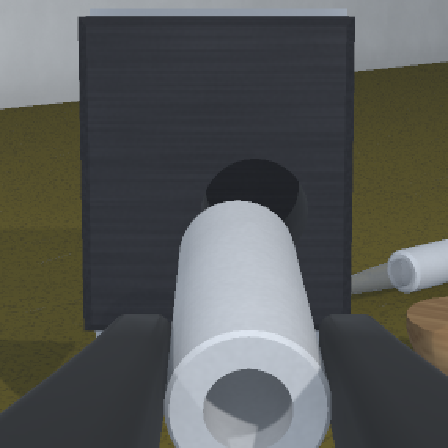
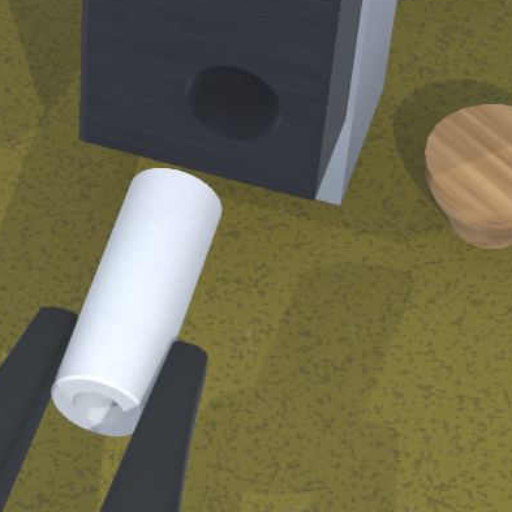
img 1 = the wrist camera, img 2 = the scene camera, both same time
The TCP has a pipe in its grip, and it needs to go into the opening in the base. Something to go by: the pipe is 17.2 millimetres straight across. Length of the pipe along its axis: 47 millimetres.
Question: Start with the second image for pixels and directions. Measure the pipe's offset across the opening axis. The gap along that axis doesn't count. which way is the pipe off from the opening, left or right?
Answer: left

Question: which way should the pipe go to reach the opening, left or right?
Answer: right

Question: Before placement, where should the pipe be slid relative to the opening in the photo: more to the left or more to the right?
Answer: It should be slid more to the right.

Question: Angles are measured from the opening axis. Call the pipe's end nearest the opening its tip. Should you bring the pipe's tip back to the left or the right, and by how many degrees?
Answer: The right, 2°

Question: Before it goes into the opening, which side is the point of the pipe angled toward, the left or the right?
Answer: It's angled toward the left.

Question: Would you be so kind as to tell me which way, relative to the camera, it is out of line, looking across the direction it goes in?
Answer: Away from the camera

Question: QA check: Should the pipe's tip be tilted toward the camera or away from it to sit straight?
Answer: The tip should be tilted 5° away from the camera.
